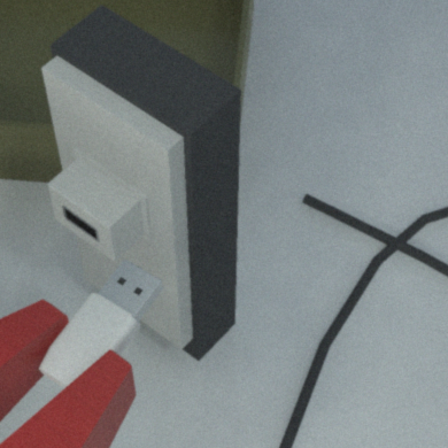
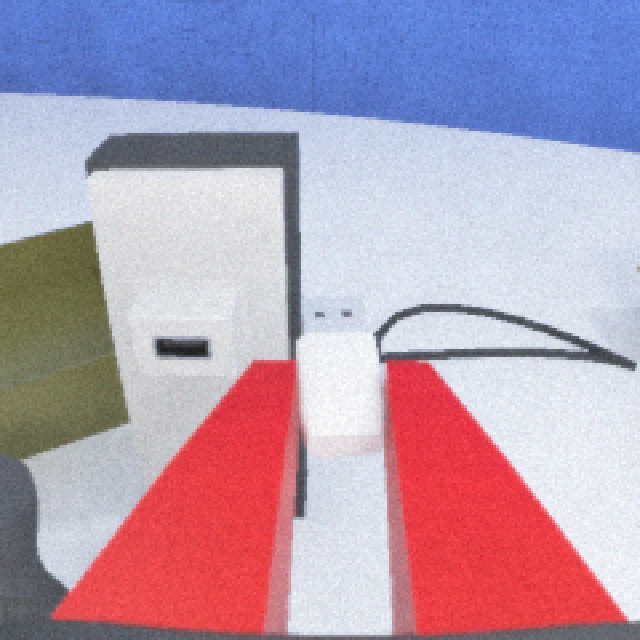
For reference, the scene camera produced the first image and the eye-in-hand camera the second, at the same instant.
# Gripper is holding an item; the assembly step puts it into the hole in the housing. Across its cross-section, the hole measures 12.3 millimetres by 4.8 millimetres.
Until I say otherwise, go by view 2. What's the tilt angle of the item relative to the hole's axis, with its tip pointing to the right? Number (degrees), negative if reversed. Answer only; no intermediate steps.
-7

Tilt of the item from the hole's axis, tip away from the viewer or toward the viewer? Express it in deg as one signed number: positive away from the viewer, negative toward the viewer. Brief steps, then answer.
If it were straight, the item would be seen about 31° from end-on
It's seen about 41° from end-on
Its tail end leans 41 - 31 = 10° away from the viewer, so its tip points toward the viewer
=> -10

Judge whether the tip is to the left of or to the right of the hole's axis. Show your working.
Tip at (331, 303), hole at (182, 348)
Gap along the axis ≈ 9.3 mm
Pushed straight in, it lands at (332, 280)
Its miss has a component of 133.5 px to the right
Scale that way ≈ 4.53 px/mm
Offset = 133.5 / 4.53 = 29.5 mm
=> right

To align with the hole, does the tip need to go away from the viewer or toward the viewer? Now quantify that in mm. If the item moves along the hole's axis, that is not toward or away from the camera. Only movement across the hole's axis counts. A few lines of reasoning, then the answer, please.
View 2: tip at (331, 303), hole at (182, 348)
View 1: tip at (144, 272), hole at (80, 223)
Let g be the gap along the axis, d the offset away from view 2's camera, and s the offset to the right in view 2
s ≈ 29.5 mm
In view 2 it looks -18.1 mm out along the axis: 0.6 g + 0.79 d - 0.12 s = -18.1
In view 1 it looks -3.7 mm out along the axis: 0.93 g + 0.35 d - 0.12 s = -3.7
Solving: g = 9.5 mm, d = -25.6 mm
=> 25.6 mm away
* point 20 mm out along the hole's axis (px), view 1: (31, 268)
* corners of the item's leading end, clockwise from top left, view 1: (124, 257), (161, 280), (164, 287), (127, 265)
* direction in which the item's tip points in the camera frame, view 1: [0.56, -0.78, 0.27]
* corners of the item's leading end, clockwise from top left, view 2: (301, 296), (361, 293), (360, 310), (301, 312)
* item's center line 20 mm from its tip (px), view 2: (338, 376)
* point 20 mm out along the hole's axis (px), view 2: (164, 402)
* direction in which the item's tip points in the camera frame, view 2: [-0.09, -0.61, 0.79]
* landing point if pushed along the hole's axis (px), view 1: (168, 250)

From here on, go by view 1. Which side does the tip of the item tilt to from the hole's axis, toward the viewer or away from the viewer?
toward

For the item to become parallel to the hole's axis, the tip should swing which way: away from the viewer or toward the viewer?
away
